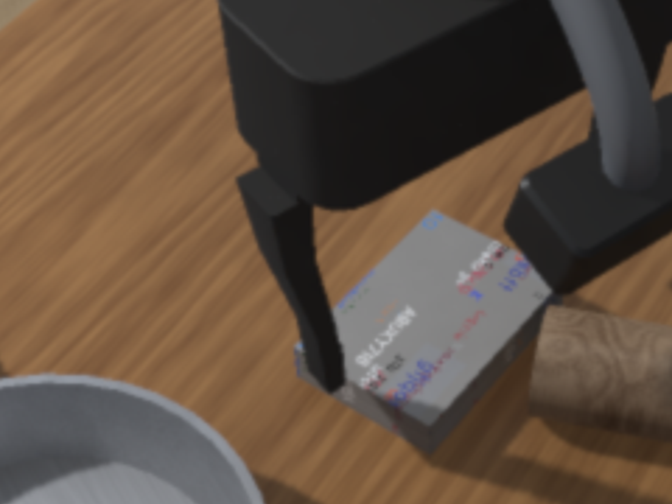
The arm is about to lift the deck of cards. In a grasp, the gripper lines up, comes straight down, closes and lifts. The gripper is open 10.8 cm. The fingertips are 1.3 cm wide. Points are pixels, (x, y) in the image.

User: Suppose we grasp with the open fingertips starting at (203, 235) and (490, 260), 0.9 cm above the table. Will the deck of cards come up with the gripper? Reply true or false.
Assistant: false
